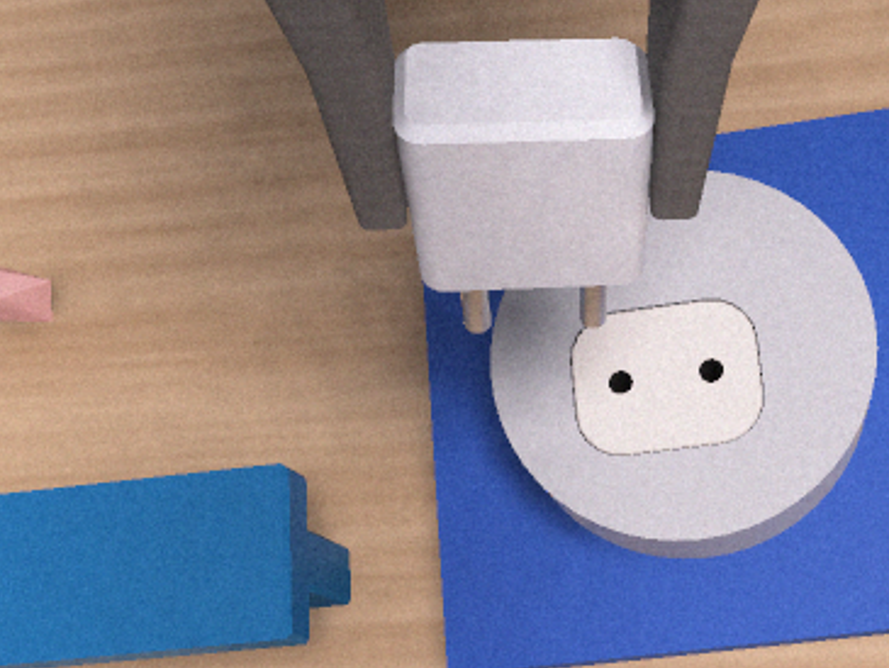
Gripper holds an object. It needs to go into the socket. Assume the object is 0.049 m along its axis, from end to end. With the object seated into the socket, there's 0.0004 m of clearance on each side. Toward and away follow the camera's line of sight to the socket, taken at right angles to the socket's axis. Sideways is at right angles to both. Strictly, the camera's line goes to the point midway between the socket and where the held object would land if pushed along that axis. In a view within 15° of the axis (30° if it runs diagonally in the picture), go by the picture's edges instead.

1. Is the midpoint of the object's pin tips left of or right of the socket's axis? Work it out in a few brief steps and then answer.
Tip at (535, 322), socket at (665, 376)
Gap along the axis ≈ 51.3 mm
Pushed straight in, it lands at (585, 410)
Its miss has a component of 86.9 px left
Scale that way ≈ 4.81 px/mm
Offset = 86.9 / 4.81 = 18.1 mm
=> Left

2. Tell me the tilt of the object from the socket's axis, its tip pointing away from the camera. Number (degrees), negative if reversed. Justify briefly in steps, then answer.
If it were straight, the object would be seen about 24° from end-on
It's seen about 38° from end-on
Its tail end leans 38 - 24 = 14° farther from the camera, so its tip points closer to the camera
=> -14

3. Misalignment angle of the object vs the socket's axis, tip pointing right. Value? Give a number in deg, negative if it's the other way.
-15

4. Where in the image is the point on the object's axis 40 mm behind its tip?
(525, 137)

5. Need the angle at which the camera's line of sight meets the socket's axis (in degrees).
19 degrees

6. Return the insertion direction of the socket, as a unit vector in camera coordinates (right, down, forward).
[0.12, 0.19, 0.97]
